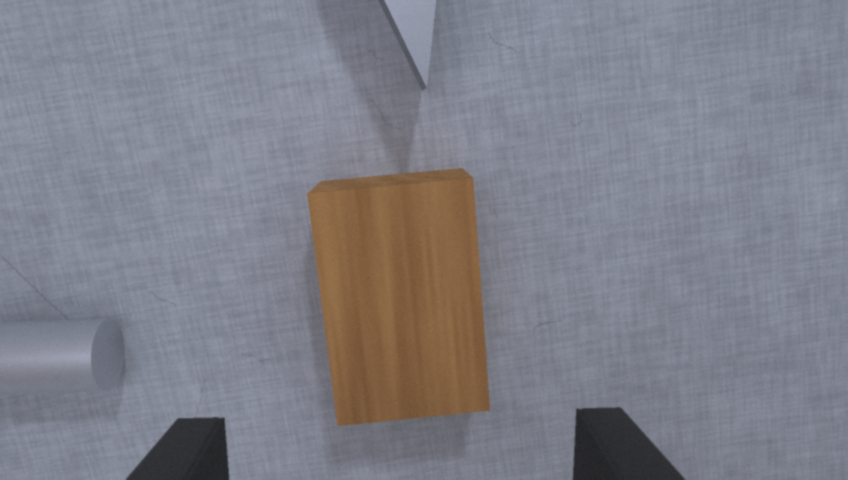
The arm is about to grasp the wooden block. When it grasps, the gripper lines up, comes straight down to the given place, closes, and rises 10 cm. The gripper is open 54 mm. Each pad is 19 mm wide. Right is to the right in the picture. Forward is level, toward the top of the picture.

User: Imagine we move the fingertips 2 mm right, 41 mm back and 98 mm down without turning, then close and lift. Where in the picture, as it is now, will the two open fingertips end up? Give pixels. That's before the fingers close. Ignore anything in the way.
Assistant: (325, 414) and (491, 410)

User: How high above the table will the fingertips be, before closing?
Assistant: 5 mm

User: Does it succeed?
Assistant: No
